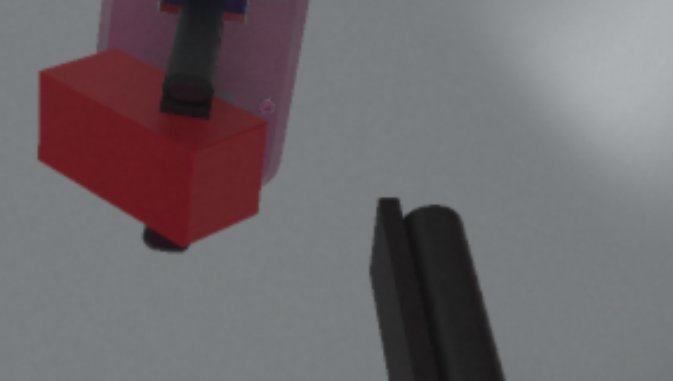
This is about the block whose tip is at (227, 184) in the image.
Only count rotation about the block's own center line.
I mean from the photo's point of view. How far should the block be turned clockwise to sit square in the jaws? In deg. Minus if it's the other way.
+5
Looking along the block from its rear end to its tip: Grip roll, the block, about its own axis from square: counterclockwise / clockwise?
Clockwise
